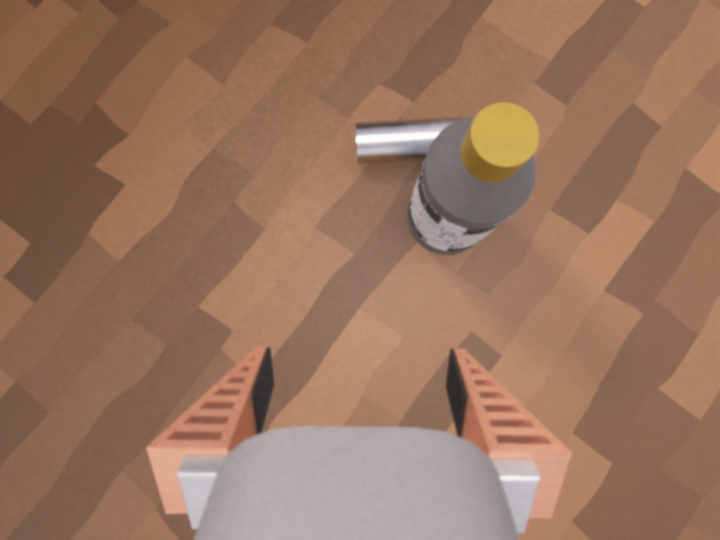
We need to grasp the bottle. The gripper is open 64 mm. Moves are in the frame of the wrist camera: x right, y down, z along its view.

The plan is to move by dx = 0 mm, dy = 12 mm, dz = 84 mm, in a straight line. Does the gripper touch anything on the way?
No.

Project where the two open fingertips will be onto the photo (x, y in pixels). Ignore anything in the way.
(303, 355) and (418, 356)

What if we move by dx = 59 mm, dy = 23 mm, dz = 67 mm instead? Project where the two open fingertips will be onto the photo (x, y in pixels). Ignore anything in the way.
(412, 383) and (536, 384)

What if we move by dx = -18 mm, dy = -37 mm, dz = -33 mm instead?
(190, 262) and (409, 264)
